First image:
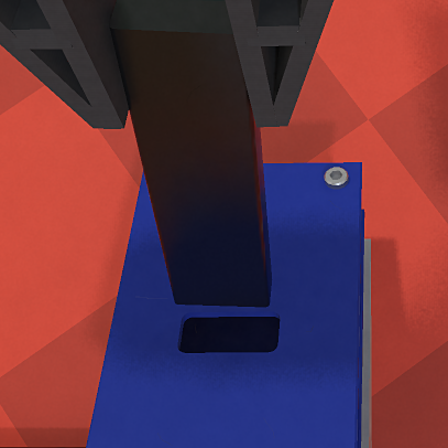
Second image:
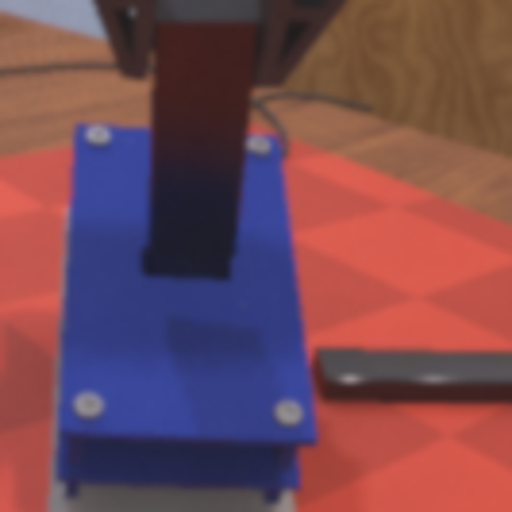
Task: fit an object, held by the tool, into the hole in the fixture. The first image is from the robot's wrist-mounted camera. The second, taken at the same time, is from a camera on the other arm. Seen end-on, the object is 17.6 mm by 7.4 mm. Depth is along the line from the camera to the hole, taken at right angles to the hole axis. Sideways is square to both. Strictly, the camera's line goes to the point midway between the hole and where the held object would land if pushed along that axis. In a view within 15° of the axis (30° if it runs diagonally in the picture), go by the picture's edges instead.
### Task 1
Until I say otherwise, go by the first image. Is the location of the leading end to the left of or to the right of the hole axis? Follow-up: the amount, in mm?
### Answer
1.4 mm right
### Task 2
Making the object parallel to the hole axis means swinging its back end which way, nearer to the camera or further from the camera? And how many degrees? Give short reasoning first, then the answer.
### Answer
If it were straight, the object would be seen about 36° from end-on
It's seen about 37° from end-on
Its back end leans 37 - 36 = 1° further from the camera, so its leading end points nearer to the camera
=> 1° nearer
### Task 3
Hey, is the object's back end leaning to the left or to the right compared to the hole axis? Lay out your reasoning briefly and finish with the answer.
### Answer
Leading end at [223, 289]
50 mm back along its center line: [190, 76]
If it were straight, that would be at [162, 88]
The difference has a component of 30.7 px to the right
At about 7.25 px/mm, that's 30.7 / 7.25 = 4.2 mm
Its back end leans asin(4.2 / 50) = 5° that way, so its leading end points to the left
=> Right
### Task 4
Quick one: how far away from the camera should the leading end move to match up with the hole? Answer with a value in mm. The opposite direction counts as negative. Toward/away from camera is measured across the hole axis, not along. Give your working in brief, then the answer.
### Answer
The first image: leading end at [223, 289], hole at [229, 331]
The second image: leading end at [191, 243], hole at [186, 262]
Let g be the gap along the axis, d the offset away from the first image's camera, and s the offset to the right in the first image
s ≈ 1.4 mm
In the first image it looks 7.8 mm out along the axis: 0.54 g + 0.84 d - 0.01 s = 7.8
In the second image it looks 3.9 mm out along the axis: 0.68 g - 0.64 d - 0.35 s = 3.9
Solving: g = 9.5 mm, d = 3.2 mm
=> -3.2
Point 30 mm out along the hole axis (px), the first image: [199, 237]
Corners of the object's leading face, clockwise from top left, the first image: [179, 272], [272, 275], [269, 307], [173, 304]
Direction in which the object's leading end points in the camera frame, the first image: [-0.05, 0.60, 0.80]
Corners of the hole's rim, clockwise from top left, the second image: [140, 244], [231, 248], [233, 281], [140, 276]
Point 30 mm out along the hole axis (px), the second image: [203, 157]
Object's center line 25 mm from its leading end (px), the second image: [197, 156]
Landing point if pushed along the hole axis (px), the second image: [186, 274]
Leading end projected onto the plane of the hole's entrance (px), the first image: [232, 316]
